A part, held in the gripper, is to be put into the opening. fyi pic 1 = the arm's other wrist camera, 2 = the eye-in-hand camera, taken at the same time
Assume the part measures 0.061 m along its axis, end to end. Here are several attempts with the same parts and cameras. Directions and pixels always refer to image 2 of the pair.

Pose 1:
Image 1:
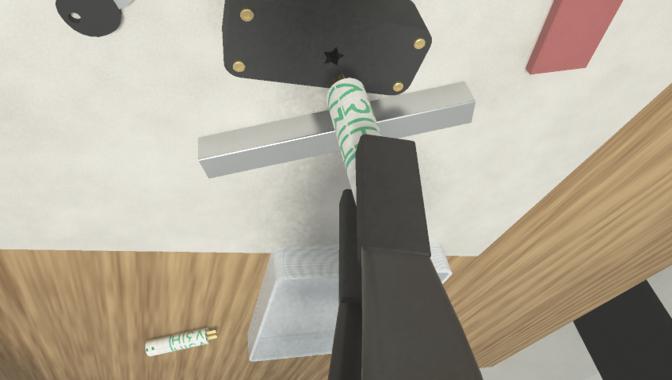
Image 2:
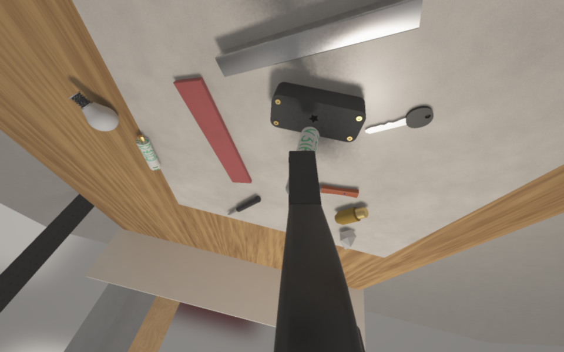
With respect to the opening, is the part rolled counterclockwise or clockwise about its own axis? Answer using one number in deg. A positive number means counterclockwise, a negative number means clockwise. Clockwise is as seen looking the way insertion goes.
12.0
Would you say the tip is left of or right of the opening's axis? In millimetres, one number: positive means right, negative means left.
-0.3
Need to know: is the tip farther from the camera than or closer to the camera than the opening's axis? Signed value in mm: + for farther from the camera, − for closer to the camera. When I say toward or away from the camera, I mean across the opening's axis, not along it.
-0.1
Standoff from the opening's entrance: 13.5 mm

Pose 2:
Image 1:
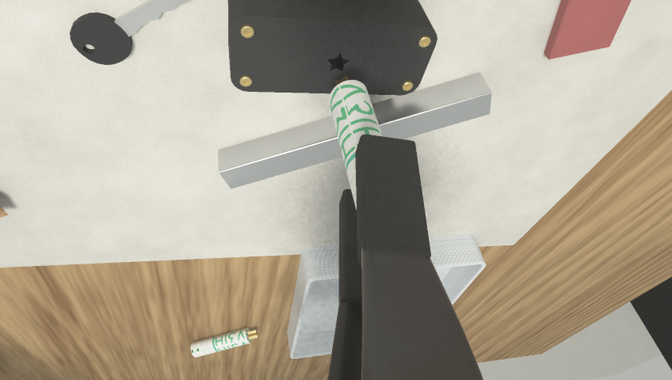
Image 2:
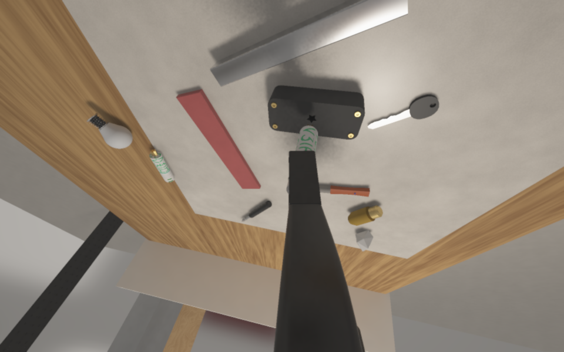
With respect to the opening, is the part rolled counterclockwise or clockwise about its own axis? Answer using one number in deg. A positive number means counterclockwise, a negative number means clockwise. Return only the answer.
0.0
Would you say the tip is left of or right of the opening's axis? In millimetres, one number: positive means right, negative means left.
0.0
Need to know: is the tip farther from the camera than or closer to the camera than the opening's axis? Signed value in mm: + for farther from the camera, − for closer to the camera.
0.0
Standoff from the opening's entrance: 11.4 mm

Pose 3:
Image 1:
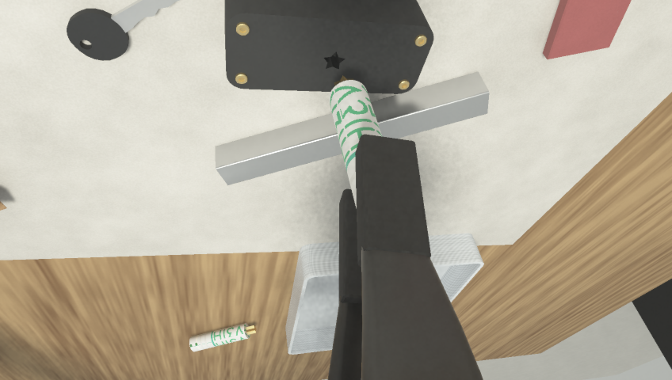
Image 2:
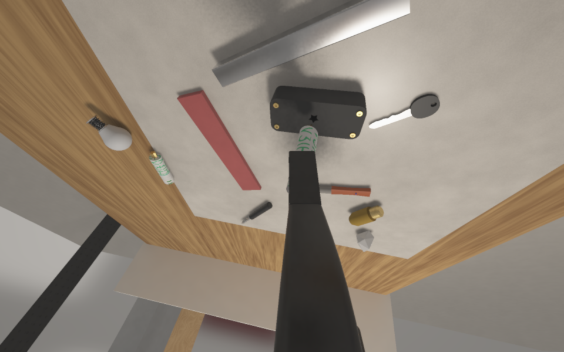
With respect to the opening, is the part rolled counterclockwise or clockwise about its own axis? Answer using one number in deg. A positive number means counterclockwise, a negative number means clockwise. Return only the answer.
17.1
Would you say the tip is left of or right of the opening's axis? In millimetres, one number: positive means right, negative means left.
-1.6
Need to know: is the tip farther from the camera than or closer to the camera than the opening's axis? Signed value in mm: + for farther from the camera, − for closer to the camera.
0.0
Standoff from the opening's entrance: 12.1 mm

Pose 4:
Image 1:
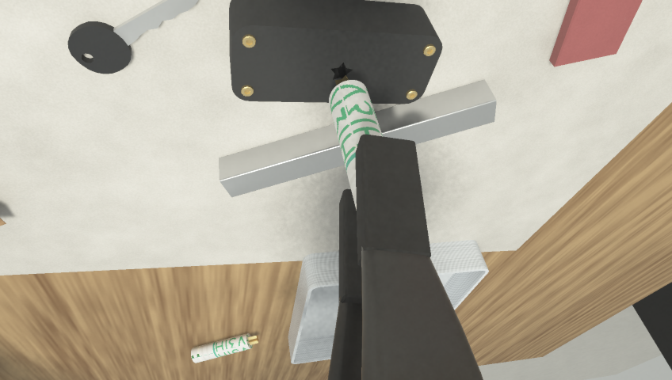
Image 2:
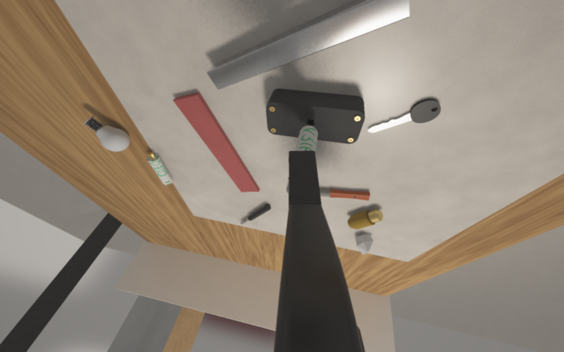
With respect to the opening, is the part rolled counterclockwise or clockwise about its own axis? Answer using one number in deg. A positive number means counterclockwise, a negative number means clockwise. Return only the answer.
0.0
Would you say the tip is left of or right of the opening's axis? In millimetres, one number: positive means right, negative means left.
0.2
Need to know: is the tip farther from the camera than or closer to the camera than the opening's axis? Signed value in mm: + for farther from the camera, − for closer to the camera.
0.0
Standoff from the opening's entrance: 6.0 mm

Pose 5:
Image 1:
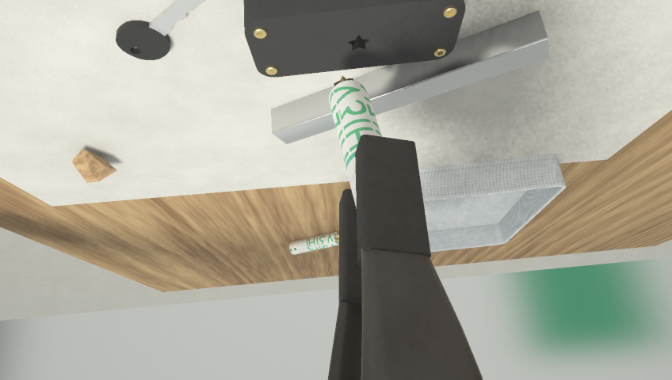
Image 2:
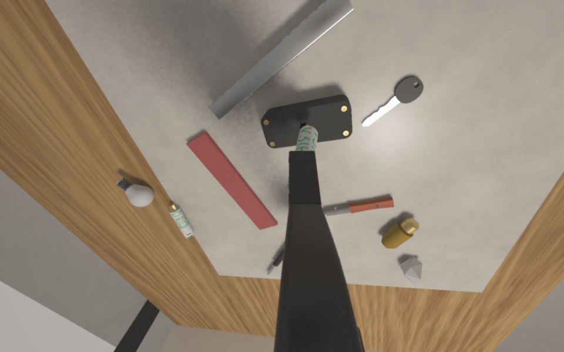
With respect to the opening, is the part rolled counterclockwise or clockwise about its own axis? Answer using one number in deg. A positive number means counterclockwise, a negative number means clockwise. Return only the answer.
5.7
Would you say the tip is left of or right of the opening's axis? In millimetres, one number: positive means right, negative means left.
5.4
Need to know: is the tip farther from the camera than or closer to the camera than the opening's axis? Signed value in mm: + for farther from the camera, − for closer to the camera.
-5.5
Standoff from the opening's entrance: 13.8 mm

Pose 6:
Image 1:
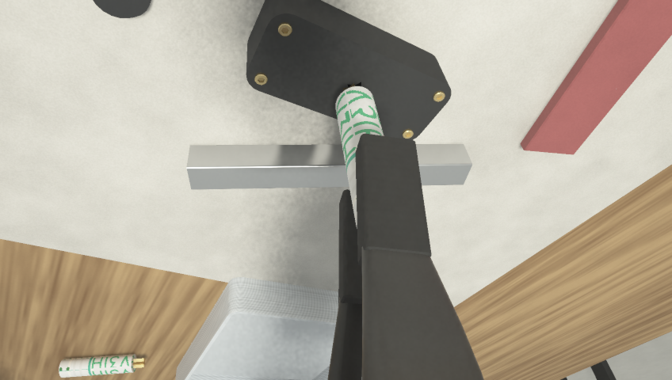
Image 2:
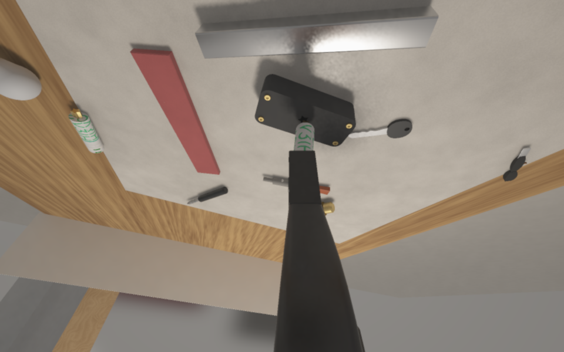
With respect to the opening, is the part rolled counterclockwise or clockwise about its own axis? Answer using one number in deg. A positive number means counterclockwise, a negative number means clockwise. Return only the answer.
18.9
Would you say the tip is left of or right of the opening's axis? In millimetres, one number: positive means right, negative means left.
2.0
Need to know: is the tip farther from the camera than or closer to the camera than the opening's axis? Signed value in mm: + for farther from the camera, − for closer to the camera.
1.3
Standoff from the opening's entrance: 2.2 mm
